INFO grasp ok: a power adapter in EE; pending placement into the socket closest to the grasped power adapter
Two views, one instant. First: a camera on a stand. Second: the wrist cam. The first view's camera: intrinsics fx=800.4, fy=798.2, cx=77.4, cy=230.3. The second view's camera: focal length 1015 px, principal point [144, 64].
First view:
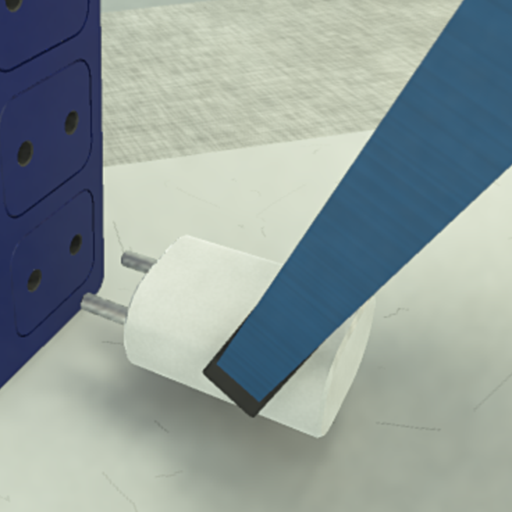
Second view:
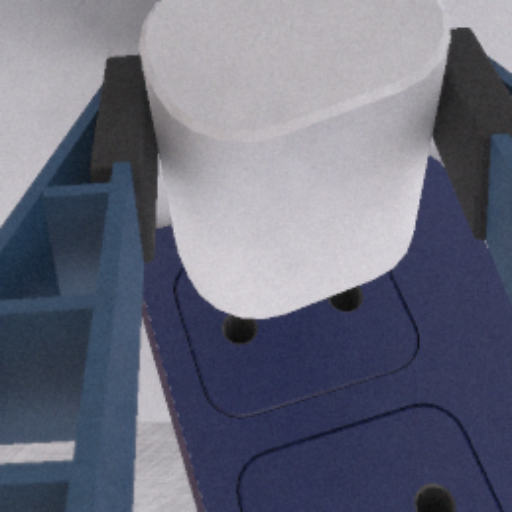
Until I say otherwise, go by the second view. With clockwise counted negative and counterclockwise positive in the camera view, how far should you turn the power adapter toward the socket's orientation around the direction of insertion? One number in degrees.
-5°
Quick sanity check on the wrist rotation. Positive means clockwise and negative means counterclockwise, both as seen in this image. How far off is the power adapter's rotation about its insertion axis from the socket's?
-5°
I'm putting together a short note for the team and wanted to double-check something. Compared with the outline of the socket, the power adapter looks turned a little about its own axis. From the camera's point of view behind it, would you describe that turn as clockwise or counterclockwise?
Counterclockwise
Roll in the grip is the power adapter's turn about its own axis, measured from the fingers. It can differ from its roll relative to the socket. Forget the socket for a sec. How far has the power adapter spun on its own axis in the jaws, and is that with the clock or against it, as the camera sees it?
19 degrees against the clock
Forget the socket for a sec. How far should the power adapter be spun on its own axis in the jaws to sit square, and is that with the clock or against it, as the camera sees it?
19 degrees with the clock
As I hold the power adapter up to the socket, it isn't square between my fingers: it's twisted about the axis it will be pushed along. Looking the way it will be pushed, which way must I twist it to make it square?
Clockwise
